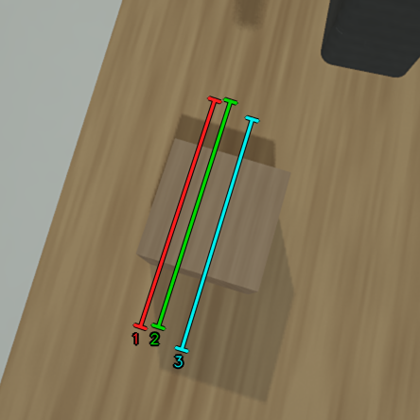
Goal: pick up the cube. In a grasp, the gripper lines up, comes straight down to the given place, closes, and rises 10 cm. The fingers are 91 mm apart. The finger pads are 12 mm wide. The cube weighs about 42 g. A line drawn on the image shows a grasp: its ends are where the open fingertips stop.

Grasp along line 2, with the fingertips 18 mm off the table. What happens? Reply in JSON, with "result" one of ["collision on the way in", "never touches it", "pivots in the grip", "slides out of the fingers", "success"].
{"result": "success"}
